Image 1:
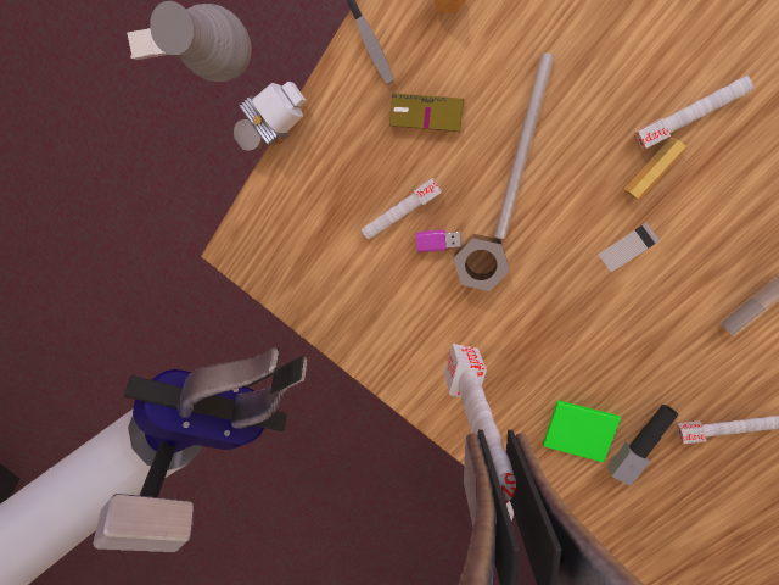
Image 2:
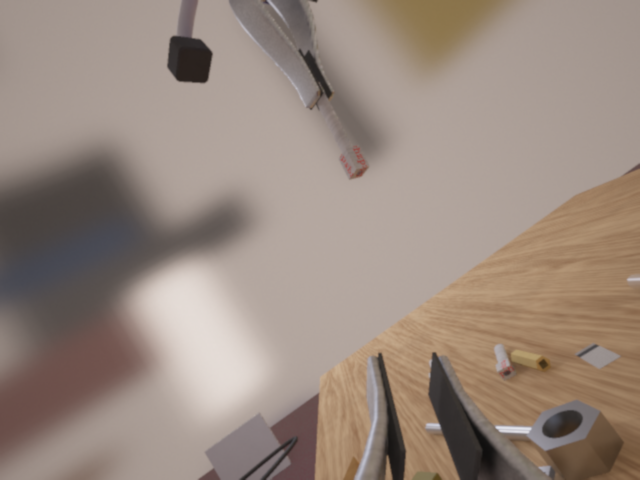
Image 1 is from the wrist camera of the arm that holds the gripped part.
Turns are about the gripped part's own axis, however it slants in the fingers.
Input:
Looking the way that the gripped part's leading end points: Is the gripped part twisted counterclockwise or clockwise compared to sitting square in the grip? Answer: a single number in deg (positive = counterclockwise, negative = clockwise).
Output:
-13

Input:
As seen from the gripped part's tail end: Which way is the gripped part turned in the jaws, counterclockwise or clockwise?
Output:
clockwise

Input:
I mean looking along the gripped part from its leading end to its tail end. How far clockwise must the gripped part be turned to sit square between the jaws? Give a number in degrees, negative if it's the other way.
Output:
13

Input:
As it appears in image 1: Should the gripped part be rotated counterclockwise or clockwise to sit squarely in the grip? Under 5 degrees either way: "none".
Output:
counterclockwise
